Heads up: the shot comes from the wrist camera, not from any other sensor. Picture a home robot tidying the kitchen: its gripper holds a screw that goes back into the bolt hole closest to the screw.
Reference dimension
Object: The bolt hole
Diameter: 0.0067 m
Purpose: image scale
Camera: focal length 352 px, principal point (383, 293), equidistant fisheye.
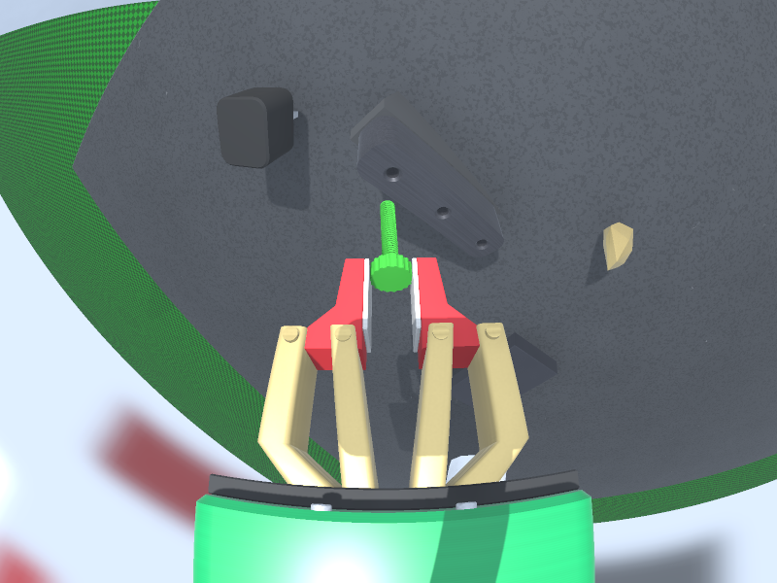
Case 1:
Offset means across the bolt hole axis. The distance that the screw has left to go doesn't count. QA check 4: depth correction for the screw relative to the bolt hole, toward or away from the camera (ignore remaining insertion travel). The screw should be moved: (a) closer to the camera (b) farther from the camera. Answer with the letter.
b

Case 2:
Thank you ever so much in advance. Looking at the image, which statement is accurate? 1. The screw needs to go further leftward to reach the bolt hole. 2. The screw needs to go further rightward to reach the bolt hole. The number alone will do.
2

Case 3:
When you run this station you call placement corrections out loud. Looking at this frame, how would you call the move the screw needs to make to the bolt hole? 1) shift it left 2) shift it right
2

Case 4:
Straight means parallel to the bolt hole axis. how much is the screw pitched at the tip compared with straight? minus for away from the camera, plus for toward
-2°

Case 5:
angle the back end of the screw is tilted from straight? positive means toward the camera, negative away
+2°

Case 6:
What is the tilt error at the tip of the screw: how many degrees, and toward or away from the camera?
2° away from the camera
